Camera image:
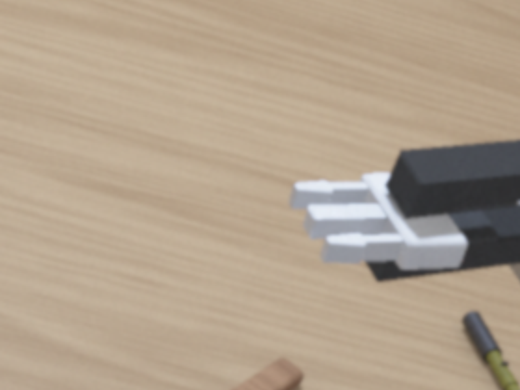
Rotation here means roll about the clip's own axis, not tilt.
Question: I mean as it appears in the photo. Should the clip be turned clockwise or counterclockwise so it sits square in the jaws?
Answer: clockwise

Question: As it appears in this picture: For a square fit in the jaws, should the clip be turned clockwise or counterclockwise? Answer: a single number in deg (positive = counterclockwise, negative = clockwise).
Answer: -9

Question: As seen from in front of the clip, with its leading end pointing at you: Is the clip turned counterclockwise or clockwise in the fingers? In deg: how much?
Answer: 9° counterclockwise

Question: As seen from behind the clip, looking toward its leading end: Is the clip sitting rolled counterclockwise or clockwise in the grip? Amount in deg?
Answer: 9° clockwise
